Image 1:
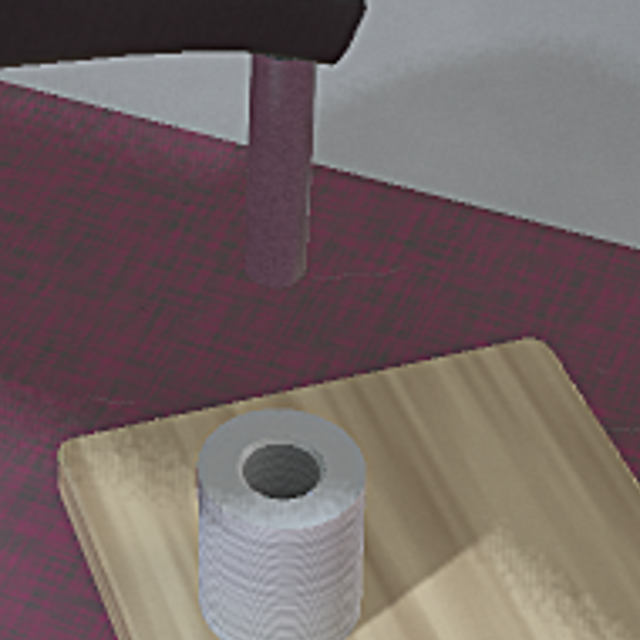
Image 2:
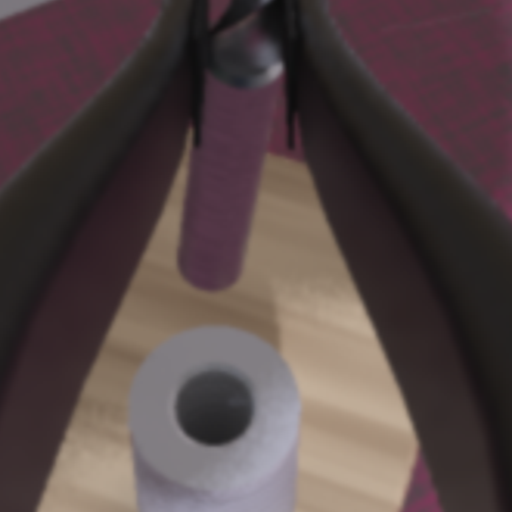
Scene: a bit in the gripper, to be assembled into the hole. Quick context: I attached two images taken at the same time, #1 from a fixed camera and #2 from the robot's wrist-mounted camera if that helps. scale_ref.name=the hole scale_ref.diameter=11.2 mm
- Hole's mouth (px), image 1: [281, 467]
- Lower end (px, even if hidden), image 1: [274, 268]
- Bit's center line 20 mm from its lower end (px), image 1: [279, 164]
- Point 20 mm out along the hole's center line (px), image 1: [282, 365]
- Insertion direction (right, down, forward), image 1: [0.07, 0.83, 0.55]
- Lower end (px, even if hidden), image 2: [210, 262]
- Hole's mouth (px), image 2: [214, 404]
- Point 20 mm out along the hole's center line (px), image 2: [212, 329]
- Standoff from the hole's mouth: 38.8 mm
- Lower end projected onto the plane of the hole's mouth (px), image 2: [214, 417]
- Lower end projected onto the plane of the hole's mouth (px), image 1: [272, 473]
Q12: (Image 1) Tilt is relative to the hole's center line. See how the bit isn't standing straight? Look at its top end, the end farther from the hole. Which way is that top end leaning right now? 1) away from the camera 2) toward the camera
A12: 2
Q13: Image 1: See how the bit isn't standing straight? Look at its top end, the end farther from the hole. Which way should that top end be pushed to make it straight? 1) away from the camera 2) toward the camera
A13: 1
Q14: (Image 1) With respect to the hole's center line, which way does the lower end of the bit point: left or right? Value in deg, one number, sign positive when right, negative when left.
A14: -1
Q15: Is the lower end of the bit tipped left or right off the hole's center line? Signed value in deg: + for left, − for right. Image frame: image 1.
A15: 1
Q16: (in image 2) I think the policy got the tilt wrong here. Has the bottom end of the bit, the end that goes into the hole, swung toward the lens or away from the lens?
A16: away
